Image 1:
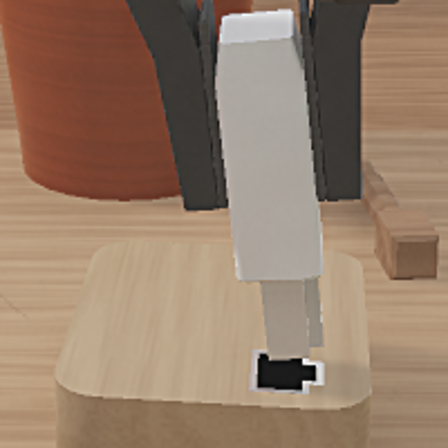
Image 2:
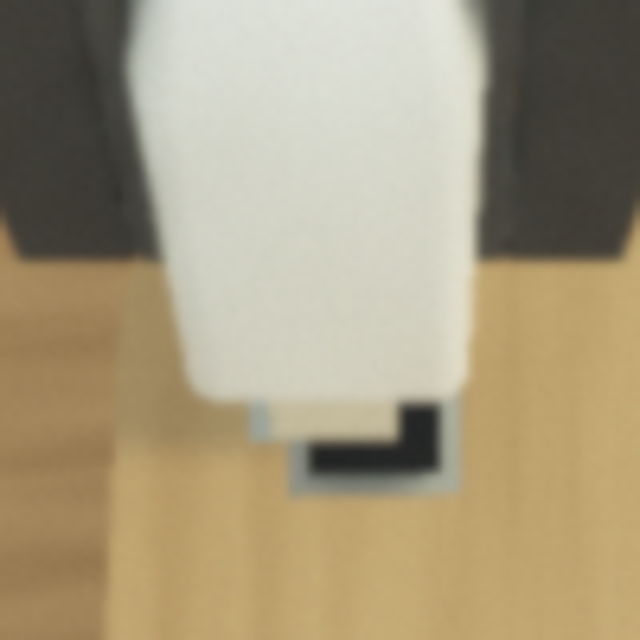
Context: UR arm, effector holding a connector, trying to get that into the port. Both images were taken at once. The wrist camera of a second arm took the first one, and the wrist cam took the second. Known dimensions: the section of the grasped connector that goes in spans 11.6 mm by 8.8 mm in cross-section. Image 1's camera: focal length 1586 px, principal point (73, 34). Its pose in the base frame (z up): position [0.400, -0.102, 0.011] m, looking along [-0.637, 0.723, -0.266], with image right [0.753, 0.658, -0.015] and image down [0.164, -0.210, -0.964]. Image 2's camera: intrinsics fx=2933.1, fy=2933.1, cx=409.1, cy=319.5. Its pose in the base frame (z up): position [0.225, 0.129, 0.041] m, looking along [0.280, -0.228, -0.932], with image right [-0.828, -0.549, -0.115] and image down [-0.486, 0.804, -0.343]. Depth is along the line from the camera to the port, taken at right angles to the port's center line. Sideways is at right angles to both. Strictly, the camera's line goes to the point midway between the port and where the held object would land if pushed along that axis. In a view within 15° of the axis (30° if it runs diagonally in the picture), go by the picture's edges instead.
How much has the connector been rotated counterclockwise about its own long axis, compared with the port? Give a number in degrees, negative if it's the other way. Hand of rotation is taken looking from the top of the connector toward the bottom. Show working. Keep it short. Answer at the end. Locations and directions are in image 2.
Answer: Across its bottom, its midline runs from (254, 338) to (418, 338)
Matched to the port, that would run from (254, 337) to (418, 339)
So it's rolled about 1° counterclockwise
Answer: 1
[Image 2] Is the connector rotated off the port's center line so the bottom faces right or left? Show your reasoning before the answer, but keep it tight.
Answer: Bottom at (336, 338)
30 mm back along its center line: (320, 91)
If it were straight, that would be at (242, 109)
The difference has a component of 79.1 px right
At about 22.69 px/mm, that's 79.1 / 22.69 = 3.5 mm
Its top leans asin(3.5 / 30) = 7° that way, so its bottom points left
Answer: left
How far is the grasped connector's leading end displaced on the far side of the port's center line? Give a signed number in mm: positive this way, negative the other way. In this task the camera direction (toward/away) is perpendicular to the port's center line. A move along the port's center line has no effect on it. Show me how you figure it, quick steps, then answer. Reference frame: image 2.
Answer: Image 2: bottom at (336, 338), port at (375, 370)
Image 1: bottom at (289, 342), port at (279, 371)
Let g be the gap along the axis, d the offset away from image 2's camera, and s the offset to the right in image 2
s ≈ -1.4 mm
In image 2 it looks 2.3 mm out along the axis: 0.35 g + 0.94 d + 0.01 s = 2.3
In image 1 it looks 4.7 mm out along the axis: 0.89 g - 0.43 d - 0.16 s = 4.7
Solving: g = 5.3 mm, d = 0.5 mm
Answer: 0.5
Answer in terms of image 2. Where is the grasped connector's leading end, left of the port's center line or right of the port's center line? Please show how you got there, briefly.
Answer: Bottom at (336, 338), port at (375, 370)
Gap along the axis ≈ 5.3 mm
Pushed straight in, it lands at (349, 370)
Its miss has a component of 24.6 px left
Scale that way ≈ 18.1 px/mm
Offset = 24.6 / 18.1 = 1.4 mm
Answer: left
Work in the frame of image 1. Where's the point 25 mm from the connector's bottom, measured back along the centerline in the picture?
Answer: (274, 198)
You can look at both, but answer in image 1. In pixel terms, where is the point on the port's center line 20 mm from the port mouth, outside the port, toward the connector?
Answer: (282, 257)
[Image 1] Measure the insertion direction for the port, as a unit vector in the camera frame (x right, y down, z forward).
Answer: [0.01, 0.96, 0.27]
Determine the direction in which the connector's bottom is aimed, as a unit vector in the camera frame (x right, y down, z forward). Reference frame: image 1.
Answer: [0.13, 0.95, 0.27]
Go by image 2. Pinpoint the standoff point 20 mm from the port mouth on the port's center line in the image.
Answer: (324, 236)
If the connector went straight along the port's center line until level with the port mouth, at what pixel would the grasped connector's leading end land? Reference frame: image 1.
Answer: (289, 372)
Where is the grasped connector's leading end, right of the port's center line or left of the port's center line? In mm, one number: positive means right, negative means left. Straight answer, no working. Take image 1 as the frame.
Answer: 1.5
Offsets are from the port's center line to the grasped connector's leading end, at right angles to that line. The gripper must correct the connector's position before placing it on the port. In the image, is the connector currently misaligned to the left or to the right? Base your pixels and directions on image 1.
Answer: To the right
